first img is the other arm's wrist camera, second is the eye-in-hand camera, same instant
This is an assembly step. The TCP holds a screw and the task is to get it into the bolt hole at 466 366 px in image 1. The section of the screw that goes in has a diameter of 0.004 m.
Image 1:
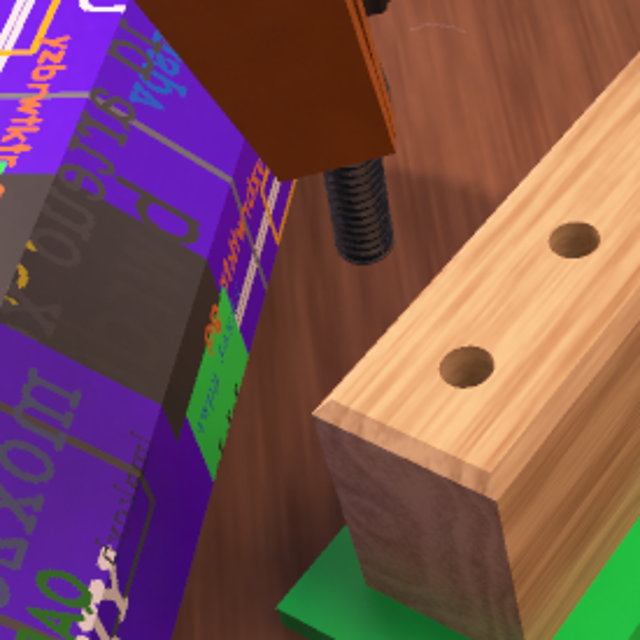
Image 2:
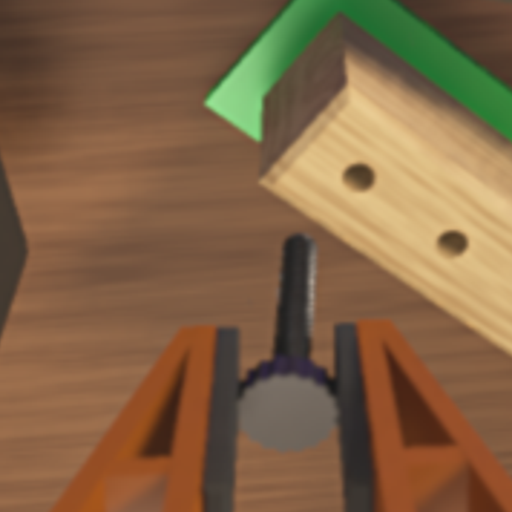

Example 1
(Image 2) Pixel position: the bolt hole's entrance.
(358, 178)

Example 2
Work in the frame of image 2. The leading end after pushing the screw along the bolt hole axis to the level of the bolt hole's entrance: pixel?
(296, 148)

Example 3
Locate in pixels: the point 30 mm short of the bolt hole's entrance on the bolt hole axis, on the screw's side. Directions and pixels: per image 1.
(408, 79)

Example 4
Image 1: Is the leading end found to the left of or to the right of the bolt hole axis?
Left

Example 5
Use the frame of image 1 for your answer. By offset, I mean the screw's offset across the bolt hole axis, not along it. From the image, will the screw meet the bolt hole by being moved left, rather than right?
No

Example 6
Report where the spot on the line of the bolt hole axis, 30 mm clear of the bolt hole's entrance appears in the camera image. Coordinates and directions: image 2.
(376, 317)

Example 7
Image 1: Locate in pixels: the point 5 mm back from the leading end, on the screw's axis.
(357, 194)

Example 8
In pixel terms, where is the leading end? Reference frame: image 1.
(365, 245)

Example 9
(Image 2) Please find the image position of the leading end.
(299, 246)

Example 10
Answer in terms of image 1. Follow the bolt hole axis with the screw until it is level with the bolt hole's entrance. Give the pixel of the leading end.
(417, 452)

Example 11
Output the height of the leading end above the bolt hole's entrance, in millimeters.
22.9 mm

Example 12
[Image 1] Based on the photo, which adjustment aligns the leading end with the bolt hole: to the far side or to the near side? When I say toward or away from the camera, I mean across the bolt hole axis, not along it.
Far side

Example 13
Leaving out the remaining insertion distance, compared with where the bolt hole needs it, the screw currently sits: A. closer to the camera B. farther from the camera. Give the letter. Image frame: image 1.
A
